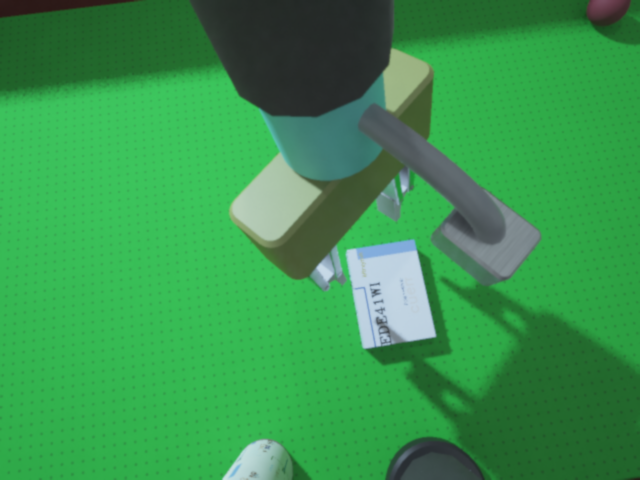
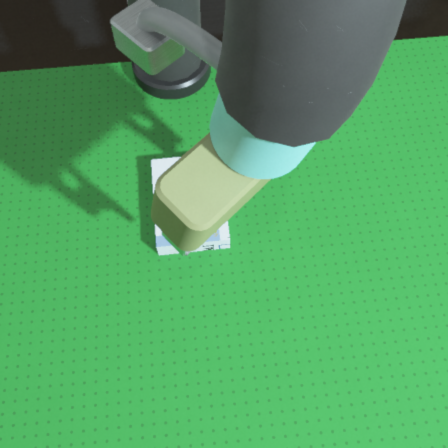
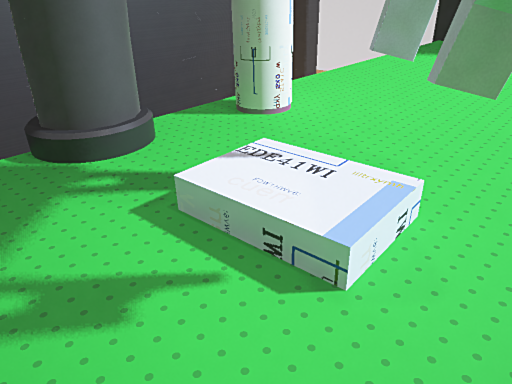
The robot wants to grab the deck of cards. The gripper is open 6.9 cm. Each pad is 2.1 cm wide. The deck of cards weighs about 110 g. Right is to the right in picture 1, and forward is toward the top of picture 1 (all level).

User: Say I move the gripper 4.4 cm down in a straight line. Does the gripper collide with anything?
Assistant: No
